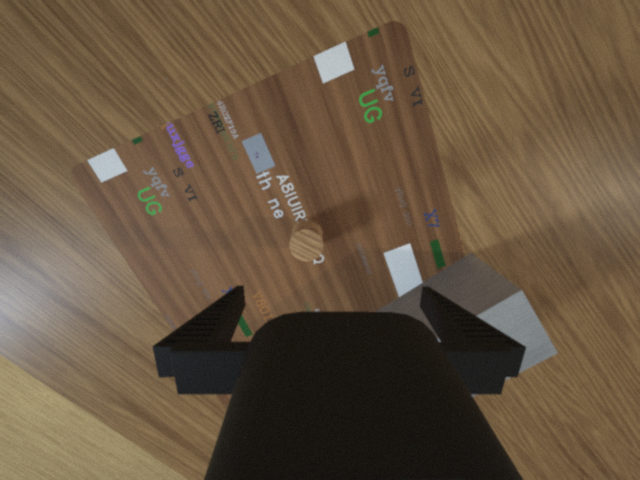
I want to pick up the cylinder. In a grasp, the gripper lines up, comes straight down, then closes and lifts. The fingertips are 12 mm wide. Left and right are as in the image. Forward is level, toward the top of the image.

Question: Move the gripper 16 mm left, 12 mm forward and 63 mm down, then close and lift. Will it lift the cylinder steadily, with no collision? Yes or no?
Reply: Yes

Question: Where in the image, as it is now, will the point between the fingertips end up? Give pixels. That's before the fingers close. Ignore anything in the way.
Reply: (305, 237)

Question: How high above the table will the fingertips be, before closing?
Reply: 10 mm
